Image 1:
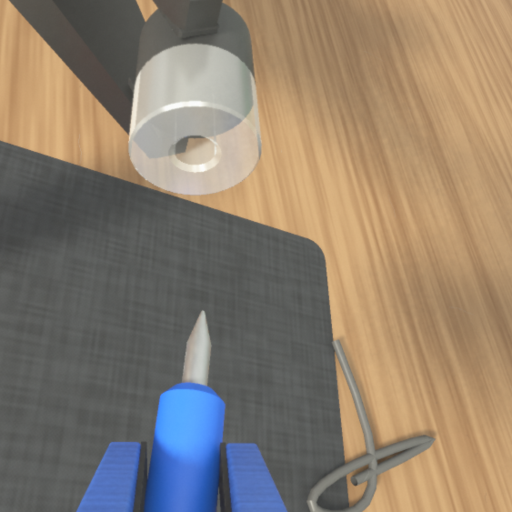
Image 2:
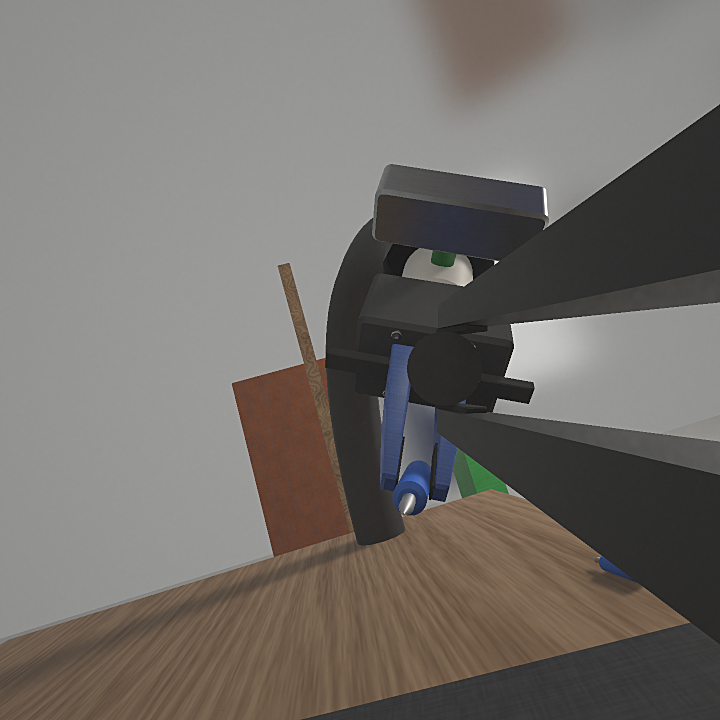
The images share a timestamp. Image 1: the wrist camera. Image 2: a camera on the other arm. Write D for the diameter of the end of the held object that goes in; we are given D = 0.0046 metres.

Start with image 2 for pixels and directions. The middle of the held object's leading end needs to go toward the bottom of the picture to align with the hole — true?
no

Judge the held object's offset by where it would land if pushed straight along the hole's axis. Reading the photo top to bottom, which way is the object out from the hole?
Toward the bottom

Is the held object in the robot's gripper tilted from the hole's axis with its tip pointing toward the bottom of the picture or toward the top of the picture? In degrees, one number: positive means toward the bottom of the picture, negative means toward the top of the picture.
-0.5

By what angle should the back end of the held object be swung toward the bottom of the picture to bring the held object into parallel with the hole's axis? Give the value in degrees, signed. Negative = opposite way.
-0.5

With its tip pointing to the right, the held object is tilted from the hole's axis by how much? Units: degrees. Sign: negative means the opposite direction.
-6.3

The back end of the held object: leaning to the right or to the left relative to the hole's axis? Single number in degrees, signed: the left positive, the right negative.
-6.3
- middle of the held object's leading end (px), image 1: (202, 311)
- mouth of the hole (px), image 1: (195, 154)
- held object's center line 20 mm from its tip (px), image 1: (191, 413)
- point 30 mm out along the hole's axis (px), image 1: (194, 366)
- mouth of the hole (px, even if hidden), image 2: (437, 368)
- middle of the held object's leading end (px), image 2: (403, 514)
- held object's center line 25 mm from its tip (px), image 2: (411, 492)
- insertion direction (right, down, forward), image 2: [-0.10, -0.02, -1.00]
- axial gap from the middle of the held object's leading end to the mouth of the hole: 0.2 mm
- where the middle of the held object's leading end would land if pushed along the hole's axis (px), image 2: (403, 514)
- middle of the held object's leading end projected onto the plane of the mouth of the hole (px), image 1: (202, 310)

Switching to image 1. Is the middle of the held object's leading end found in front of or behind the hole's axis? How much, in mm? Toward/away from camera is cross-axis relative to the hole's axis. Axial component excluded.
44.2 mm behind

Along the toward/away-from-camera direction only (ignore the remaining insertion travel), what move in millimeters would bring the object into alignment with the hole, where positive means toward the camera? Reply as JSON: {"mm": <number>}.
{"mm": 44.2}
